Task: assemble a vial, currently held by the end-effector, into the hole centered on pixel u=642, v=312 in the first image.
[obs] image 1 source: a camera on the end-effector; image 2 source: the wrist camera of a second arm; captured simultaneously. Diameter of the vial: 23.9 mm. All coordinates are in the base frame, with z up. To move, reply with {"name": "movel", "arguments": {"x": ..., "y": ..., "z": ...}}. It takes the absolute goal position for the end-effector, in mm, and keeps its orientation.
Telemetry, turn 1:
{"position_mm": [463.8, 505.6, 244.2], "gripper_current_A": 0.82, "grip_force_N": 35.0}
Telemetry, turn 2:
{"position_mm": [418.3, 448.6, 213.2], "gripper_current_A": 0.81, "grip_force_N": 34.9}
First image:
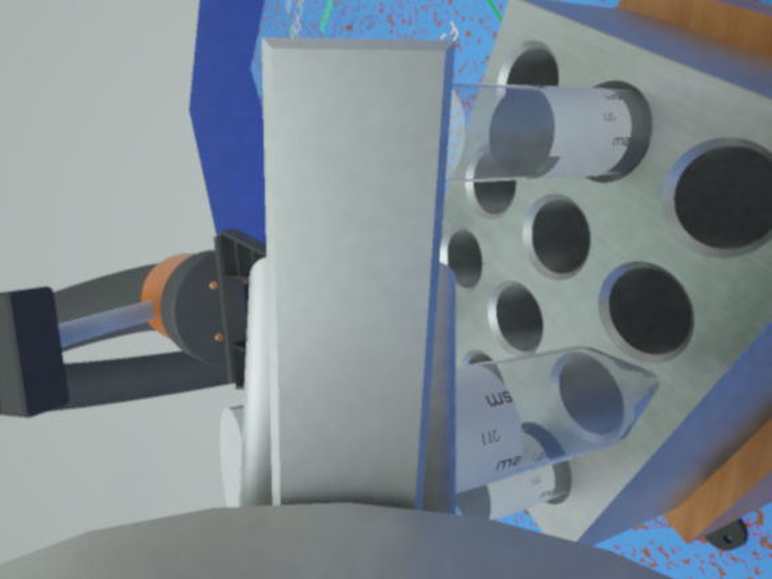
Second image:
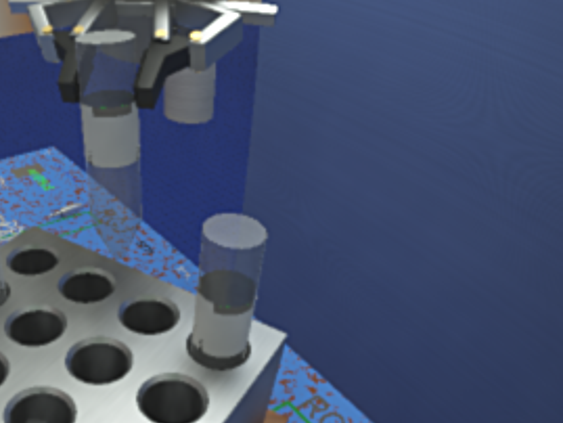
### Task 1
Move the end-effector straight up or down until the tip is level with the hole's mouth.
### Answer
{"name": "movel", "arguments": {"x": 418.3, "y": 448.6, "z": 202.4}}
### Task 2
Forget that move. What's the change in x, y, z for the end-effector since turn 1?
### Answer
[-45.5, -57.0, -31.0]
